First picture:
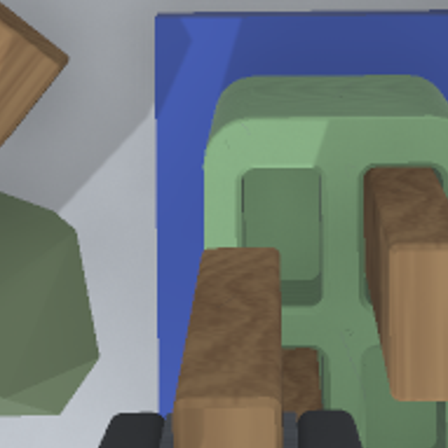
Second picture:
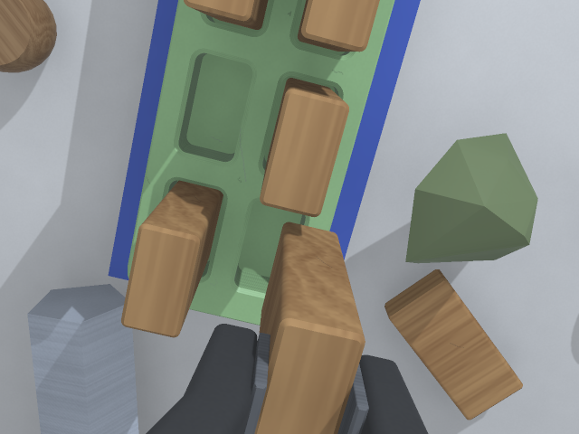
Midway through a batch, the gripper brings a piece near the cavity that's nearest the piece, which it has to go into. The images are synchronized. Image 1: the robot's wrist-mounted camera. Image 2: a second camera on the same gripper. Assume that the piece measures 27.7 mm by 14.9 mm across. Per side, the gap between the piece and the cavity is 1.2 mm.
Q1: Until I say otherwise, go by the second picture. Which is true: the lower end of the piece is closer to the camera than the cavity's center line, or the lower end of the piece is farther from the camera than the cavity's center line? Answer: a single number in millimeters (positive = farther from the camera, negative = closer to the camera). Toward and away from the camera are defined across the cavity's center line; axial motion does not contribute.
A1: -3

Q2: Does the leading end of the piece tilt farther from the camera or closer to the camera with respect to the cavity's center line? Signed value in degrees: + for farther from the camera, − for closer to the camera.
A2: 0

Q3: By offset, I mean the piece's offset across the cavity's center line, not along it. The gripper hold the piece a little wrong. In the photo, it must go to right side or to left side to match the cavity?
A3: Left side

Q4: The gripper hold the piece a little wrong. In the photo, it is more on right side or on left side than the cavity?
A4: Right side

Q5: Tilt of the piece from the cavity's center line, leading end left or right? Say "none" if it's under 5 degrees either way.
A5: none
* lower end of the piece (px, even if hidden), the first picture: (242, 318)
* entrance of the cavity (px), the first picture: (282, 239)
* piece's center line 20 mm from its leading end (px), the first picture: (238, 367)
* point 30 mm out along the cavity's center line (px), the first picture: (283, 294)
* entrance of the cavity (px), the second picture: (269, 250)
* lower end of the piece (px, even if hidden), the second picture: (298, 274)
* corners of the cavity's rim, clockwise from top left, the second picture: (253, 199), (307, 212), (284, 299), (232, 287)
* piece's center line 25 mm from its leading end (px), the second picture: (300, 313)
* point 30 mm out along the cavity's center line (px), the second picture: (265, 286)
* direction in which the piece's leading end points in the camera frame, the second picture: [0.00, -0.27, 0.96]
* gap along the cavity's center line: 28 mm
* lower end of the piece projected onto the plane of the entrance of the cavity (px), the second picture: (297, 241)
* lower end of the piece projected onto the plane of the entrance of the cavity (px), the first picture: (246, 263)
